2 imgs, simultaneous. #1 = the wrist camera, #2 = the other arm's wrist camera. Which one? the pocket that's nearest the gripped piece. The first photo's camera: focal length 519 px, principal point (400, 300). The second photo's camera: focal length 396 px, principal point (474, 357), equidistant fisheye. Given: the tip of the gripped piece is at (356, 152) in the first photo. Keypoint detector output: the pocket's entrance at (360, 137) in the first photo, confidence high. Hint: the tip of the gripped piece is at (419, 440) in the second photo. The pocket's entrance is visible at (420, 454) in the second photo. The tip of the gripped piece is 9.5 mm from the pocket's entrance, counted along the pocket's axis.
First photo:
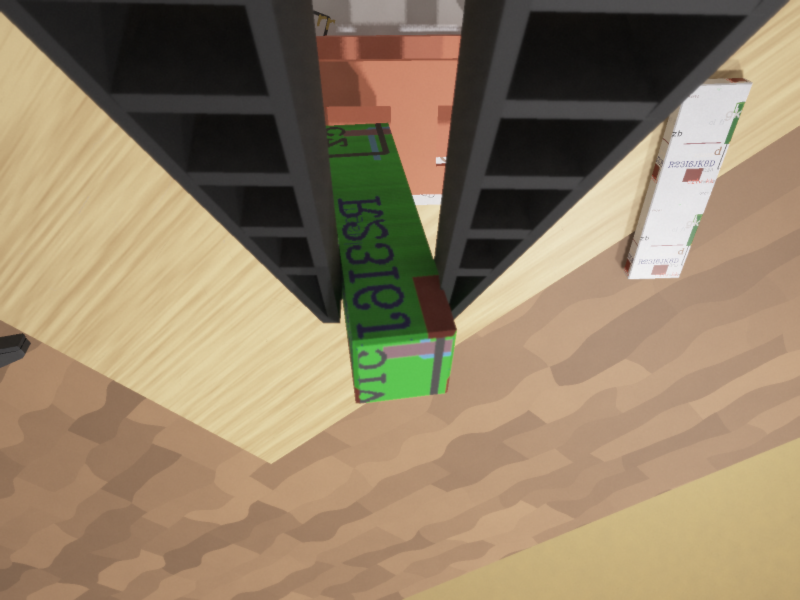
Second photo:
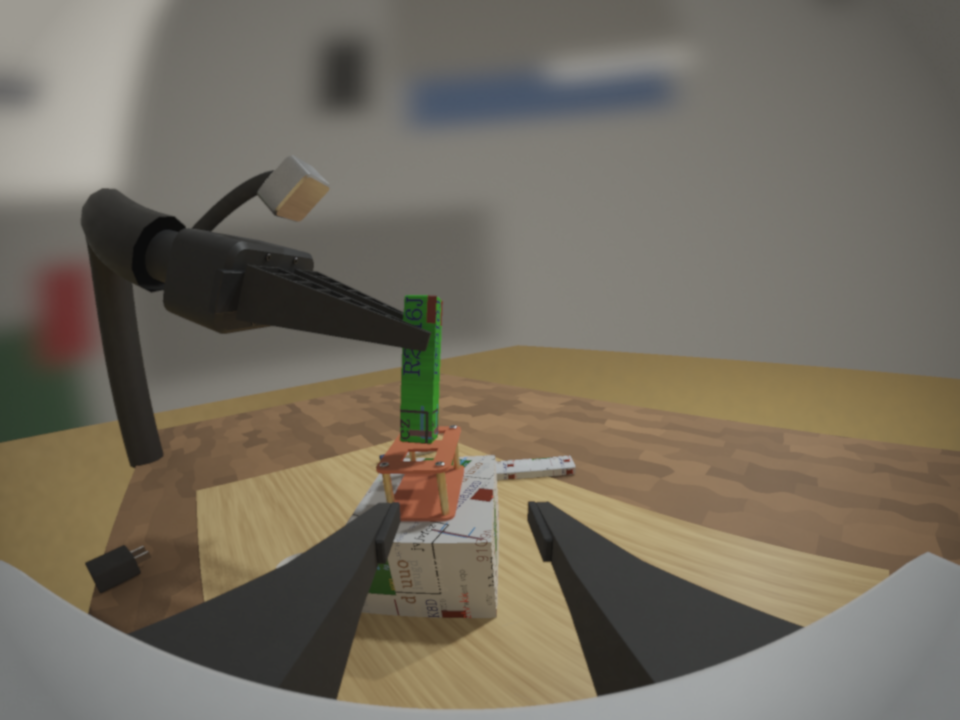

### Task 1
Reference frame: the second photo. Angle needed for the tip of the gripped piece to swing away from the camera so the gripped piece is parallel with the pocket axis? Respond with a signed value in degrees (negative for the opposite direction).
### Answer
+7
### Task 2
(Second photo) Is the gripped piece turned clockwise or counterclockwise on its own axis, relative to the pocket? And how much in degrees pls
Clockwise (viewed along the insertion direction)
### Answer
1° clockwise
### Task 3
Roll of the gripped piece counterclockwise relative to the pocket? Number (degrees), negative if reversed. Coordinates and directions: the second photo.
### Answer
-1
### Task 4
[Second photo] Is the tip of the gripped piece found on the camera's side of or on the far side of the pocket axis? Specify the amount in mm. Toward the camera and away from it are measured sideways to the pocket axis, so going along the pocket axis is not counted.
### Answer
1.0 mm to the camera's side
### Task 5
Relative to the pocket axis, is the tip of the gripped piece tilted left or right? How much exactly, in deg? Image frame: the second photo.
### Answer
8° left
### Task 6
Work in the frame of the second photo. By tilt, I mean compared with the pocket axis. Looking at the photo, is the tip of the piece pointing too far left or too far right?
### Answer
It's pointing too far left.
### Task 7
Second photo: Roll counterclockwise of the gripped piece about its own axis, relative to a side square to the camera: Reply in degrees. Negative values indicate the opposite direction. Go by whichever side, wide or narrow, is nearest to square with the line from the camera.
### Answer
-13
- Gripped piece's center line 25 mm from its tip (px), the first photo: (366, 197)
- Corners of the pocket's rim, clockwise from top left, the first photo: (326, 106), (390, 106), (391, 166), (331, 167)
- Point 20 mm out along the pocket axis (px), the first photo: (357, 164)
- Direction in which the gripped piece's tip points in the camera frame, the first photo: [-0.17, -0.69, 0.70]
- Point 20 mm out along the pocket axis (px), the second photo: (416, 423)
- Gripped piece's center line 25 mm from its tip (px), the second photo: (420, 399)
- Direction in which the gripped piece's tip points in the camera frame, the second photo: [-0.04, 1.00, 0.00]
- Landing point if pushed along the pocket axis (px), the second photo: (421, 454)
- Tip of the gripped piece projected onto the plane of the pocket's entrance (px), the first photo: (357, 140)
